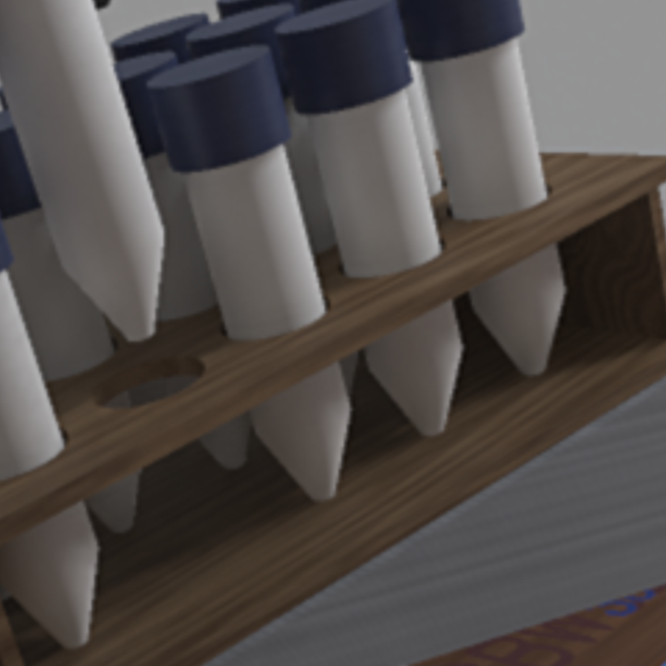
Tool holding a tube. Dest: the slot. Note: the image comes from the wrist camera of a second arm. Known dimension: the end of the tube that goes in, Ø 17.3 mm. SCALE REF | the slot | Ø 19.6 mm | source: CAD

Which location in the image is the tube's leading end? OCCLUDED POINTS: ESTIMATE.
x=140, y=335
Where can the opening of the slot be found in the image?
x=148, y=381
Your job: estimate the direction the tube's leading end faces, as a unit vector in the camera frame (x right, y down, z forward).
[0.31, 0.88, 0.37]
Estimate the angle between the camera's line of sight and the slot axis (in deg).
70 degrees
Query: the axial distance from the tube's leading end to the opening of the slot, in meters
0.0078 m
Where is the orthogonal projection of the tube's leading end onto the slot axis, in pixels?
x=135, y=339
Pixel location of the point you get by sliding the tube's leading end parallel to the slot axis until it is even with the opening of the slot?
x=153, y=377
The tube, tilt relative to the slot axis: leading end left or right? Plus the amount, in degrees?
Right, 1 degree
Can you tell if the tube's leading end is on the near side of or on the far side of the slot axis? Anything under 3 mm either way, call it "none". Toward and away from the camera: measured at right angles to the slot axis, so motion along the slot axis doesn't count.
none
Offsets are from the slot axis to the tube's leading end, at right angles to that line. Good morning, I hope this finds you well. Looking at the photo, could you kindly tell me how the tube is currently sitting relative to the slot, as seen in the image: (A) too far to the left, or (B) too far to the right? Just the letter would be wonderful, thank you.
B
